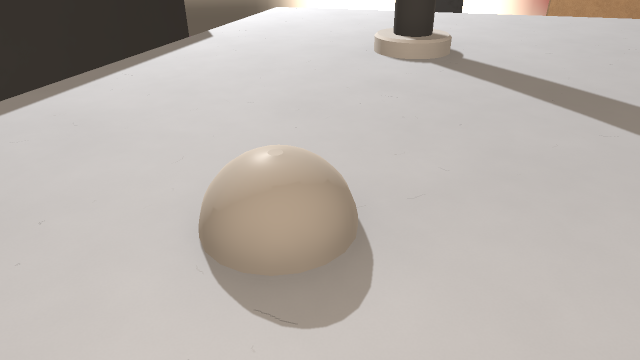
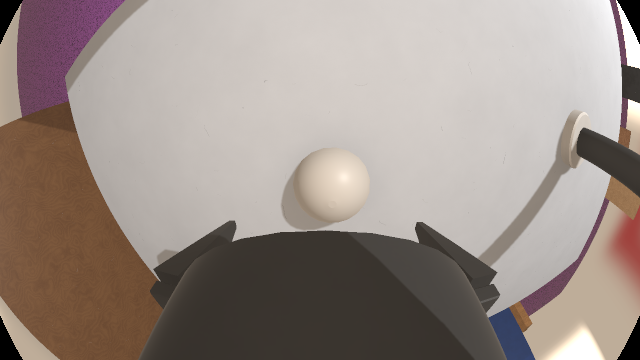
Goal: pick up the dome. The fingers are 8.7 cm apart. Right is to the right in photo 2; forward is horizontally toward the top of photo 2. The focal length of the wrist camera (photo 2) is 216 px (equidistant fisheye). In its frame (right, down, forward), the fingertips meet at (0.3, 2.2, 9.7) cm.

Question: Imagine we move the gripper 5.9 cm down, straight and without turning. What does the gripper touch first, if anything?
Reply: Nothing

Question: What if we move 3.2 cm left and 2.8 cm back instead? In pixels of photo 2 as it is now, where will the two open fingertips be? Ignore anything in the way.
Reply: (199, 256) and (346, 267)

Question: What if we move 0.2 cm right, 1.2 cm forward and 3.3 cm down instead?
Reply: (255, 173) and (403, 174)
